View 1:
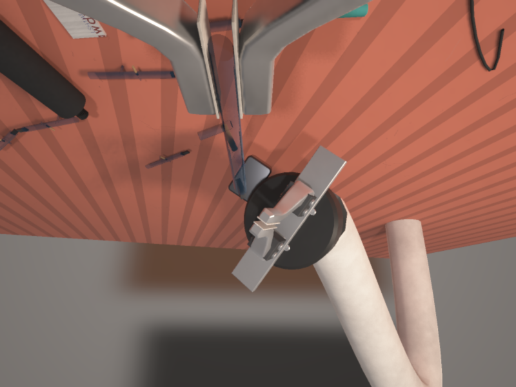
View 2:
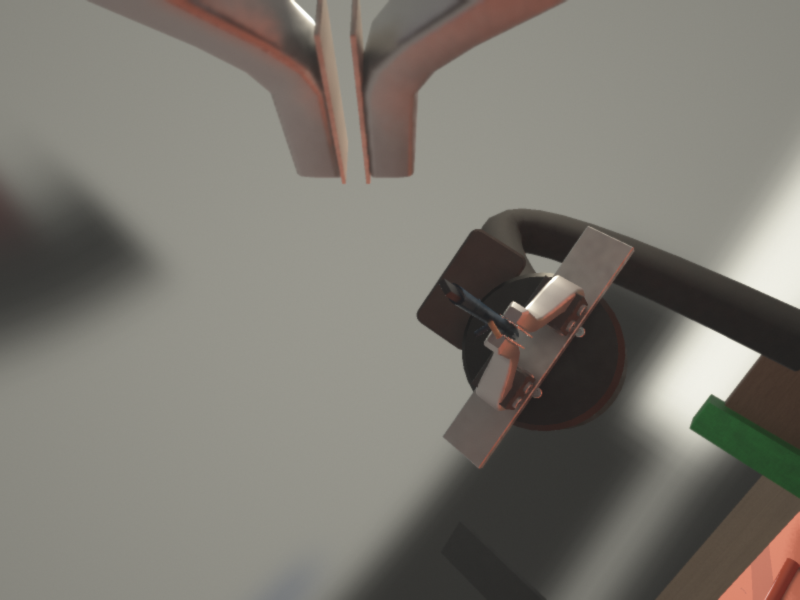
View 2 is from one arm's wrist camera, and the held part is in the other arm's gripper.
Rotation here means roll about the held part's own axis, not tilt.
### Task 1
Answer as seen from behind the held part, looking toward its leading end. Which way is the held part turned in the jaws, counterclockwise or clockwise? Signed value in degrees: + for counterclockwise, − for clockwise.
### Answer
24
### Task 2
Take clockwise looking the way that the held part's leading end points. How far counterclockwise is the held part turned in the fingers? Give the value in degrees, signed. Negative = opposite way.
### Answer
24
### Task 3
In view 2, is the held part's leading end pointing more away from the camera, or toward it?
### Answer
toward
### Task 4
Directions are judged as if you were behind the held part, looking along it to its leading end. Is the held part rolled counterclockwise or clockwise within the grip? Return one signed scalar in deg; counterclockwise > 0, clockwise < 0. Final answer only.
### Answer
24
